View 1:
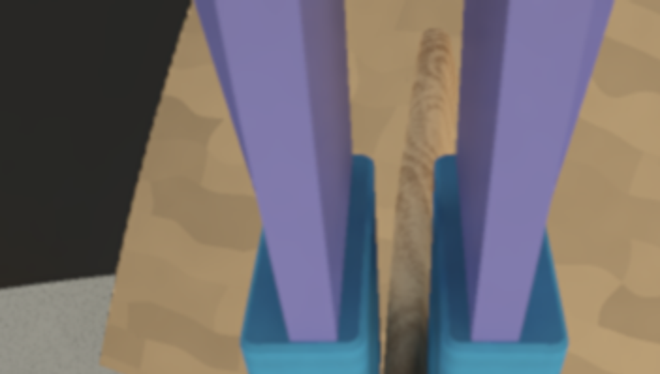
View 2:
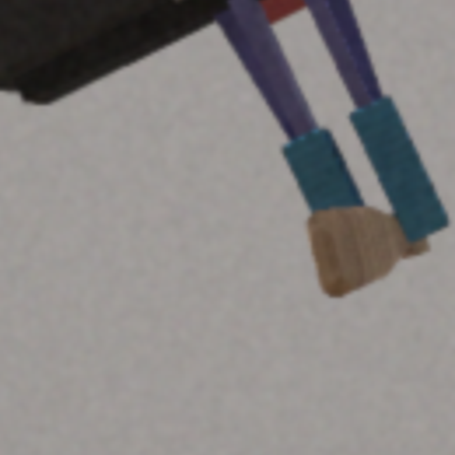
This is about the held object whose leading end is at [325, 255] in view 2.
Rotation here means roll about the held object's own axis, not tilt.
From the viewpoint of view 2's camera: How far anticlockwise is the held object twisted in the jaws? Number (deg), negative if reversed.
-11.3

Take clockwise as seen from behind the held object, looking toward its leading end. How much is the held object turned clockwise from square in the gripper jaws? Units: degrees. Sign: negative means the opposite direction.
-11.3

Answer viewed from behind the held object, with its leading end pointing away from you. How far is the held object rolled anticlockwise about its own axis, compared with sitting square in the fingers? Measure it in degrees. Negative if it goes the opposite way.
+11.3

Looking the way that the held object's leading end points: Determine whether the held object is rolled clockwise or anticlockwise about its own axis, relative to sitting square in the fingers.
anticlockwise
